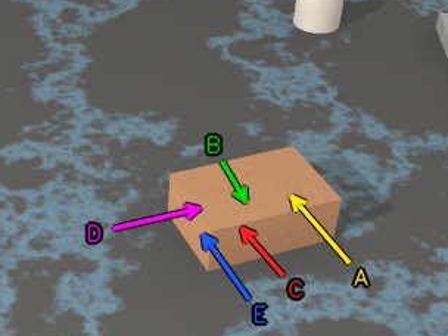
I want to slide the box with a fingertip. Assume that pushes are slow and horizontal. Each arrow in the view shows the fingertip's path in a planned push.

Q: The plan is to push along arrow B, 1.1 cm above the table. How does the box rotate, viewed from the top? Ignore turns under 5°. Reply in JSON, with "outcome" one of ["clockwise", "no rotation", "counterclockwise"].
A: {"outcome": "no rotation"}
